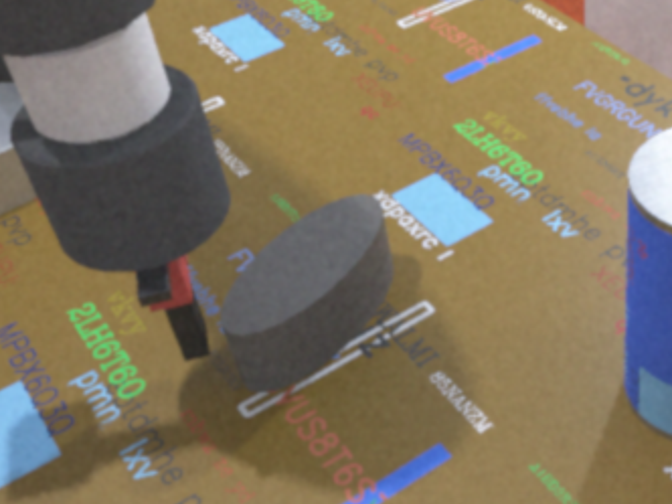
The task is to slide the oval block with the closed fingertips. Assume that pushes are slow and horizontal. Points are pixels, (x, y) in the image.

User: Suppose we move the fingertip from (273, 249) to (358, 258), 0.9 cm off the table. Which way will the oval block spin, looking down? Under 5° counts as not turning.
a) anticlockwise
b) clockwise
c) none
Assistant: b

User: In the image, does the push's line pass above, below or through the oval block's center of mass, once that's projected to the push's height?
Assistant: Above it

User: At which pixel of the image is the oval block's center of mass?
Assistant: (313, 289)

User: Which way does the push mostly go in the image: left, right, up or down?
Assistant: right
